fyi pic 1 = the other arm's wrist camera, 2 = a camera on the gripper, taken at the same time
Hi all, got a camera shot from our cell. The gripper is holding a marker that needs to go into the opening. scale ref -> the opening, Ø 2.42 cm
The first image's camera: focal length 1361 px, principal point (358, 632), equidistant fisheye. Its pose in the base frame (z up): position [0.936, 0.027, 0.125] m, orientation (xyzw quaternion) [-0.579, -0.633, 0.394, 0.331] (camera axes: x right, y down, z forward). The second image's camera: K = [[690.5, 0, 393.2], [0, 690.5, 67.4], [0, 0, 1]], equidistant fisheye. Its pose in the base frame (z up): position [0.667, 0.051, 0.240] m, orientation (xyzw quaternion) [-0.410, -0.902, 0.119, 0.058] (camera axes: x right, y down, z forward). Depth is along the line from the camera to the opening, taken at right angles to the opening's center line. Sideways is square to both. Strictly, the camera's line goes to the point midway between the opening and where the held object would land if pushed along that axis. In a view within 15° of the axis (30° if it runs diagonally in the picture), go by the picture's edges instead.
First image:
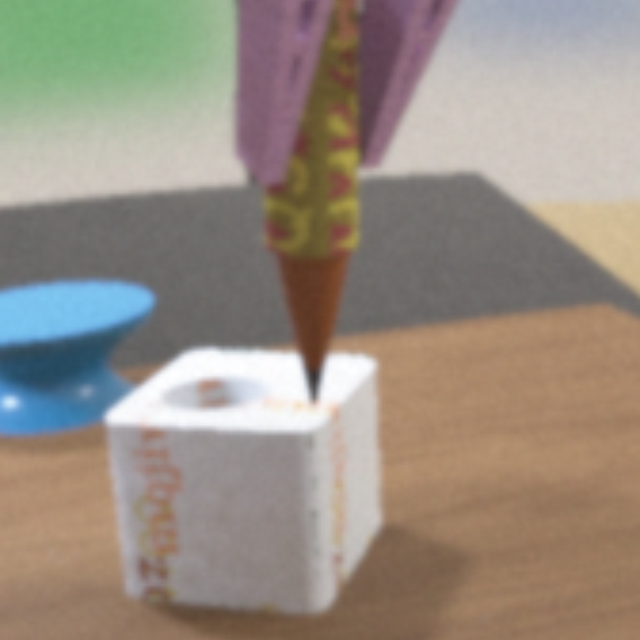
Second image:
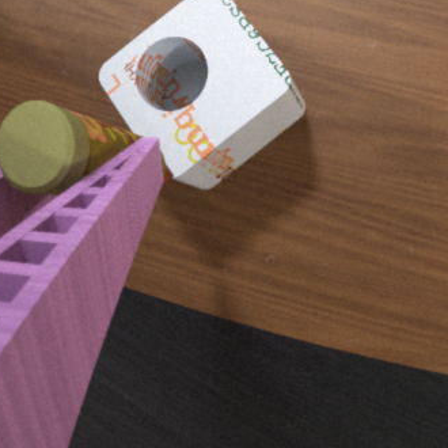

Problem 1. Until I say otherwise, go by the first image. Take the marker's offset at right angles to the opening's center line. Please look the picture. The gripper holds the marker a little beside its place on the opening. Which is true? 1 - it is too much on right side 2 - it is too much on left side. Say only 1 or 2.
1

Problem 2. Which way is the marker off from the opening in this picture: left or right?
right

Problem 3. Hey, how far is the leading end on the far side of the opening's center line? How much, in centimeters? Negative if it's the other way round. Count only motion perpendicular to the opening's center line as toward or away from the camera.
-2.62

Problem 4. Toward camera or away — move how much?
26.2 mm away from the camera.

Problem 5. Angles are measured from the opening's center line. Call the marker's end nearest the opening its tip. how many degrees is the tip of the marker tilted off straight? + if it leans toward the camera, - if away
-3°

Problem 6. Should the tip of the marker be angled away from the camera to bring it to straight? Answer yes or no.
no

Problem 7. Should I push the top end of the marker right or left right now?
Left

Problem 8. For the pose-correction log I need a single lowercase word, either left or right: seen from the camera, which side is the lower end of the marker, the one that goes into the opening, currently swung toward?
left
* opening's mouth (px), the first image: (215, 392)
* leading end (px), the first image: (314, 403)
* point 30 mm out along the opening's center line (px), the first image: (205, 252)
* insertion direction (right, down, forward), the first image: [0.04, 0.88, 0.47]
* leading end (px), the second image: (170, 175)
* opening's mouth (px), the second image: (171, 73)
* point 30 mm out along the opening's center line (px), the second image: (138, 44)
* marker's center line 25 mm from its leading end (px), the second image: (142, 169)
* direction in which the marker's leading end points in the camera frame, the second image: [-0.01, 0.21, 0.98]
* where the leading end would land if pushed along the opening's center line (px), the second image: (175, 177)
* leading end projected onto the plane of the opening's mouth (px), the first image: (315, 427)

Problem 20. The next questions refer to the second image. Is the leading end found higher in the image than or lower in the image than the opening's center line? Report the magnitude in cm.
2.64 cm lower

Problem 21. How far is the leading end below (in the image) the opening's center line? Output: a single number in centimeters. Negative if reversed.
2.64

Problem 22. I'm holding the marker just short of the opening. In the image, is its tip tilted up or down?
Up

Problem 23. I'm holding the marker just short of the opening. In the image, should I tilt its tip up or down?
Down
